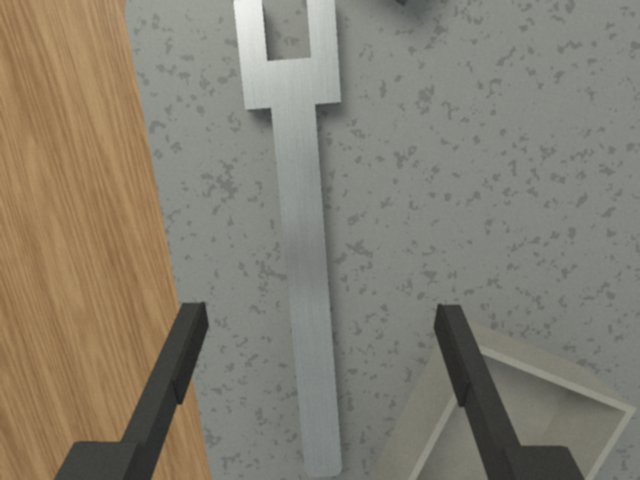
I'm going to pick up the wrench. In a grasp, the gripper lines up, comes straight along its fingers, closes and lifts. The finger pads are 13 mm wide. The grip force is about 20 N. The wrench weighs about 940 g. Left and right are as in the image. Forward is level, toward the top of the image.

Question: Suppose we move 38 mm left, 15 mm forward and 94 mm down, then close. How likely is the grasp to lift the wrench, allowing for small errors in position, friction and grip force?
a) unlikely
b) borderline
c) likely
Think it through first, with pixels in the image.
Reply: Open fingertips: (184, 235) and (334, 236)
Their height above the table: 5 mm
Way in: clear.
The fingers overlap it by 13 mm from their tips.
Width at the pads: 24 mm
Once gripped, the pads press on it head-on.
Weight: about 940 g
Center of mass: (304, 237)
The pads can hold that.
Answer: c
